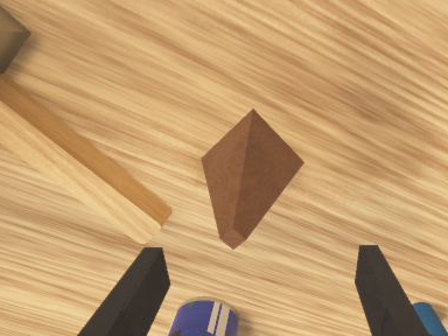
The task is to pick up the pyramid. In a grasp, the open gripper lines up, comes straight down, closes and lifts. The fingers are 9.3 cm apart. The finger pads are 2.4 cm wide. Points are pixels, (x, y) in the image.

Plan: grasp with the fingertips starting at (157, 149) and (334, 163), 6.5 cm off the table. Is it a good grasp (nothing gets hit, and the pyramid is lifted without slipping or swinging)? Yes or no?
No
